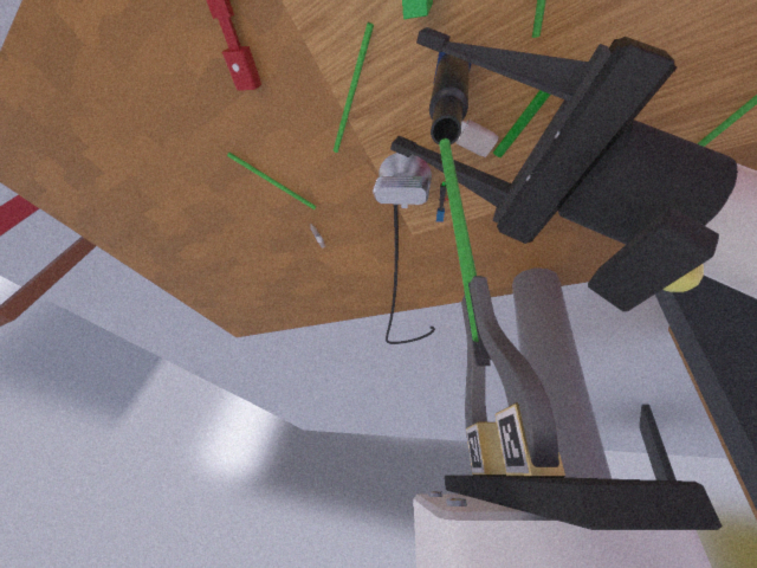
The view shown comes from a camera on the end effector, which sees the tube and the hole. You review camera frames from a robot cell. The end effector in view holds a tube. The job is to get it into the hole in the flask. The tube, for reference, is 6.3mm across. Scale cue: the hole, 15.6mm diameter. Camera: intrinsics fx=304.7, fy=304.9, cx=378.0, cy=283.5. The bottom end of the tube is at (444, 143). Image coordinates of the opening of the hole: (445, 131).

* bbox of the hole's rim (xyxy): [433, 118, 458, 143]
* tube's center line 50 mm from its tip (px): (455, 202)
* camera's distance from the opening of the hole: 21.6 cm
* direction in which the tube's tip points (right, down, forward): [0.00, -0.85, 0.53]
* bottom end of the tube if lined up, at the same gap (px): (444, 140)
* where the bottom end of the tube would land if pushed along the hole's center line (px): (445, 134)
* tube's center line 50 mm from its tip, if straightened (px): (439, 191)
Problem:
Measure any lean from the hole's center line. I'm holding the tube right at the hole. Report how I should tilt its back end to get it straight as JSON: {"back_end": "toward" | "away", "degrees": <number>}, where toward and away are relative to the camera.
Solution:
{"back_end": "toward", "degrees": 8}
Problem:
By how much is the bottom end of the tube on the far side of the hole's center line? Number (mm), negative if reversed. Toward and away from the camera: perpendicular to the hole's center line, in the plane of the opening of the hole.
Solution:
2.0
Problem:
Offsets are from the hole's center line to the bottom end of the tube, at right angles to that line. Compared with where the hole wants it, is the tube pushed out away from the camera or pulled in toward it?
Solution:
Pushed out
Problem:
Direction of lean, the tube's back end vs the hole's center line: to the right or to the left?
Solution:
right
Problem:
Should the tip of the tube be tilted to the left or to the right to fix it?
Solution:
The tip should be tilted to the right.
